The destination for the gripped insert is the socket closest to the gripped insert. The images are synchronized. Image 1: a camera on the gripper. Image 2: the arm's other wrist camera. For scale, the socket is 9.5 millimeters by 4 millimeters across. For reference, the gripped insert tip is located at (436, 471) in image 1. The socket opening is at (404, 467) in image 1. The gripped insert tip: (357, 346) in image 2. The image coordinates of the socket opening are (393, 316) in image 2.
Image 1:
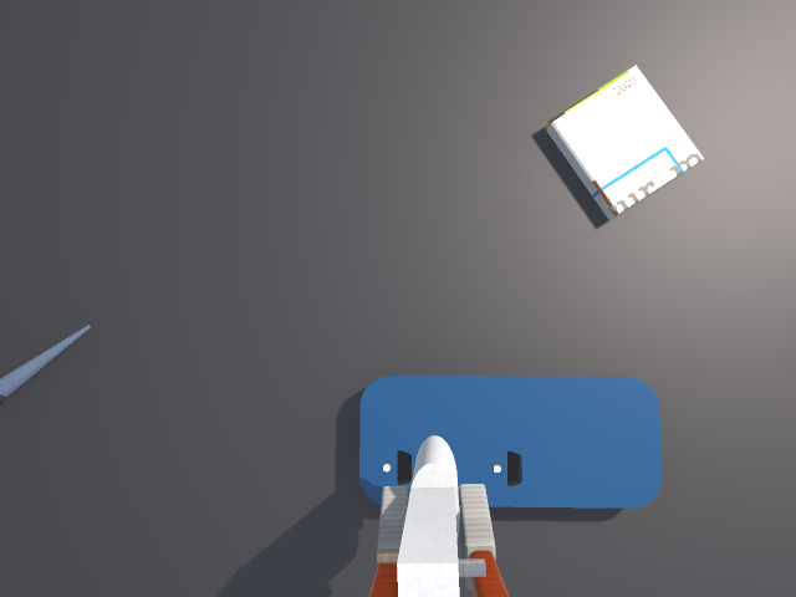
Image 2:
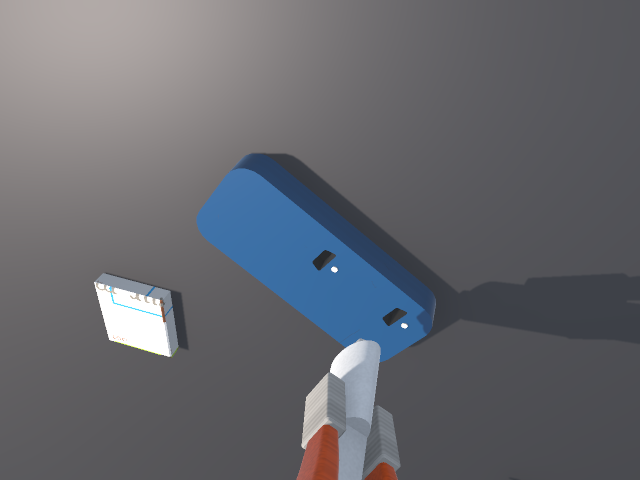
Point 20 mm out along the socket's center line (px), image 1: (403, 480)
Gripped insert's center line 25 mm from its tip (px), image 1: (434, 503)
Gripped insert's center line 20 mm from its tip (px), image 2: (347, 400)
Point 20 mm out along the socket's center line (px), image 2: (381, 362)
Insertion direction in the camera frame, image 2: [0.29, -0.56, 0.78]
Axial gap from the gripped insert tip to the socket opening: 19.1 mm
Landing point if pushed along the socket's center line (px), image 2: (371, 304)
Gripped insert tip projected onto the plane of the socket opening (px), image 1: (433, 460)
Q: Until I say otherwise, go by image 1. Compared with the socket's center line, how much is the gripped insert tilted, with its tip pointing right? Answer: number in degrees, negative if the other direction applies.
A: 3
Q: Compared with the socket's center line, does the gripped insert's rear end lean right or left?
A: Left
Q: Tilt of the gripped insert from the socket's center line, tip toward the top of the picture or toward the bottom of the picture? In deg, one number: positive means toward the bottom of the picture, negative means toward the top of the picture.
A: -6
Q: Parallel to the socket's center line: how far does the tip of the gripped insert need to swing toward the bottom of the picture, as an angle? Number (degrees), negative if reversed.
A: 6
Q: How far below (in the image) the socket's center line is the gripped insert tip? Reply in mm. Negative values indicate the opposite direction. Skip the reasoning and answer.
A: -2.1
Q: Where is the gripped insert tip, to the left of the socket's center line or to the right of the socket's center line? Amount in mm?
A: Right, 8.1 mm
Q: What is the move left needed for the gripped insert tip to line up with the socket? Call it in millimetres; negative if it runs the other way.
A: 8.1
